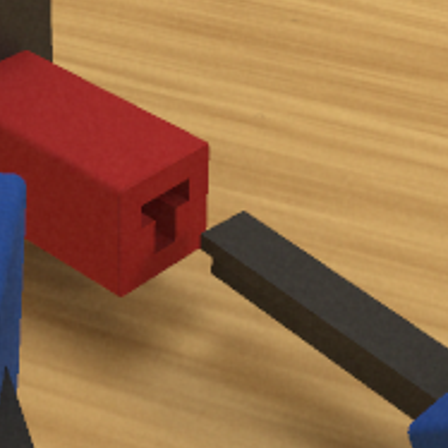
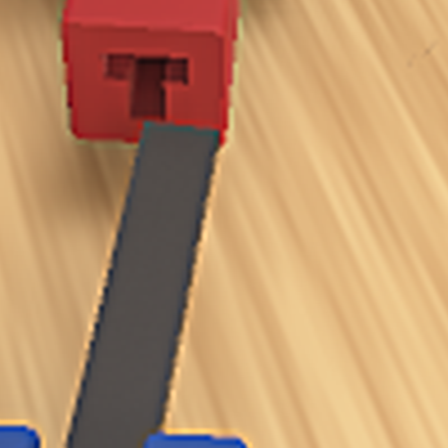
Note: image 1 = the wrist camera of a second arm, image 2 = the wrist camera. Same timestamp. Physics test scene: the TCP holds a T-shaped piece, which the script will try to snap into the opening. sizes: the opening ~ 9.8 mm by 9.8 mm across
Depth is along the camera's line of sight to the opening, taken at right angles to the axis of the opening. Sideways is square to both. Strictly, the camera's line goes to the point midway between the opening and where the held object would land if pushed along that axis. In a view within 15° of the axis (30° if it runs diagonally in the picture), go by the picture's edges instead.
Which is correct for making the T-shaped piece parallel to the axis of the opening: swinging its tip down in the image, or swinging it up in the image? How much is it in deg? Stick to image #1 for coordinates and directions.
down, 5.0°
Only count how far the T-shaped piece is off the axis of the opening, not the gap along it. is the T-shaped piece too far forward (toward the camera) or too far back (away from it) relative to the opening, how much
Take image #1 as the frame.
too far back, 6.0 mm
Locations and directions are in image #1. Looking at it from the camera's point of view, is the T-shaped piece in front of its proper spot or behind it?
behind
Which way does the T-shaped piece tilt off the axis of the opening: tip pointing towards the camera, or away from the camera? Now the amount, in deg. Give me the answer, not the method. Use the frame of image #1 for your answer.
away, 0.9°
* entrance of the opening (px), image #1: (165, 219)
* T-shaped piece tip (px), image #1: (220, 245)
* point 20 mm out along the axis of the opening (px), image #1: (273, 280)
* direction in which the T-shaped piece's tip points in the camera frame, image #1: [-0.69, -0.41, 0.60]
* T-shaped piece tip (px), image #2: (182, 151)
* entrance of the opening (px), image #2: (146, 87)
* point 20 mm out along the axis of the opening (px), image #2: (126, 211)
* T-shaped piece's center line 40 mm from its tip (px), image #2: (119, 440)
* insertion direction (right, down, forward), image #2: [0.00, -0.76, 0.65]
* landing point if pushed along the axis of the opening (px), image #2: (187, 113)
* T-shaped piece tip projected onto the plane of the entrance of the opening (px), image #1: (187, 227)
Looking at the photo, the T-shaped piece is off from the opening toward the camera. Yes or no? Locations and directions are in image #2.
No
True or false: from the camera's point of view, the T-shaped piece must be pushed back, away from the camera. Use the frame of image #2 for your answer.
False
